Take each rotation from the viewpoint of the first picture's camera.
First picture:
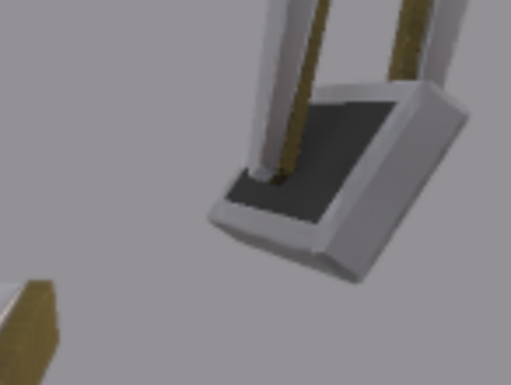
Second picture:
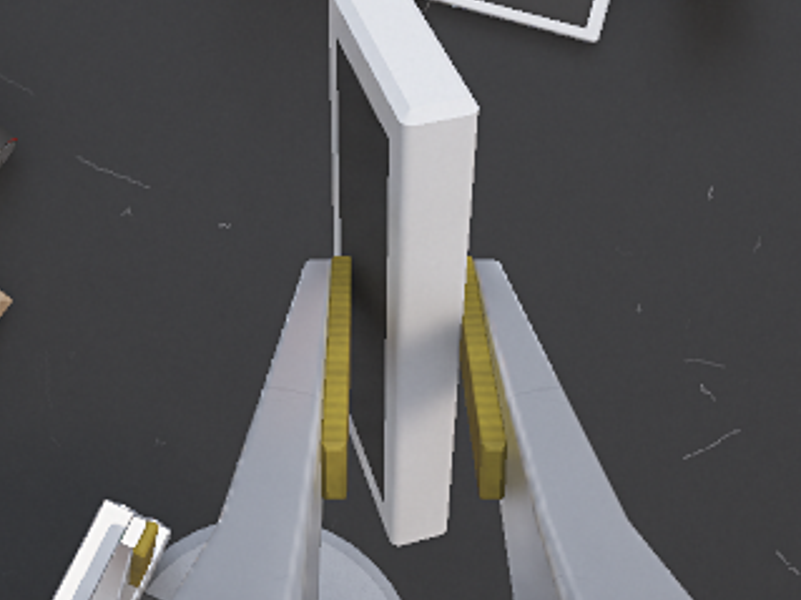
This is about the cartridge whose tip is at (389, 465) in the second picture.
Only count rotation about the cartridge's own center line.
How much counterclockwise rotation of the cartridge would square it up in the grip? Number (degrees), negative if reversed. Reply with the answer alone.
+17

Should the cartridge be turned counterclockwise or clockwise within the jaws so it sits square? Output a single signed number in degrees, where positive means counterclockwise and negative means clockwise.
+17

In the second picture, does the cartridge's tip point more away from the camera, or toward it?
Away
